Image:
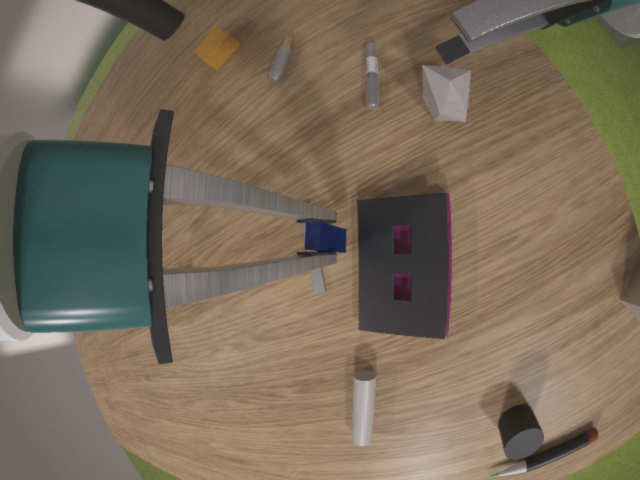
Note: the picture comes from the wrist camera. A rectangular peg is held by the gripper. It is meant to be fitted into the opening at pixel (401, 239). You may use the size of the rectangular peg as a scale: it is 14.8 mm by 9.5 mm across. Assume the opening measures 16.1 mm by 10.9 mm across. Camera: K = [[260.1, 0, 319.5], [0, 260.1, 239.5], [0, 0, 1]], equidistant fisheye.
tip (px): (339, 241)
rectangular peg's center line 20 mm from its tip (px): (322, 237)
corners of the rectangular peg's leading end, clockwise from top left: (333, 229), (346, 229), (345, 252), (332, 252)
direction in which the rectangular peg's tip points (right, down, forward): [0.53, 0.09, 0.84]
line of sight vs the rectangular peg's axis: 28°
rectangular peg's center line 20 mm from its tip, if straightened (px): (322, 241)
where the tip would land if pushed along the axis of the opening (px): (347, 240)
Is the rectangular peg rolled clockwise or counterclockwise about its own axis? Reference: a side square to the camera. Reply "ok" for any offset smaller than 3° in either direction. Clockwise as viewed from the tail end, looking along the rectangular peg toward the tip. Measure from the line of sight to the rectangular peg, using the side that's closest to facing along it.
counterclockwise
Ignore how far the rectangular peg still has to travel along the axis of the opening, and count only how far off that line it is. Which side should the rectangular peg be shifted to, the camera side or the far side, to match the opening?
The camera side, 37 mm.
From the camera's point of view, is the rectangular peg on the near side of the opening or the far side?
The far side.
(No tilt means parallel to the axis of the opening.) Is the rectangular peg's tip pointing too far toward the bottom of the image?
Yes
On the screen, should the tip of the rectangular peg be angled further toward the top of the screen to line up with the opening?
Yes
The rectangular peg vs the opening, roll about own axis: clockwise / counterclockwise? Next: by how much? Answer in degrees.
1° clockwise
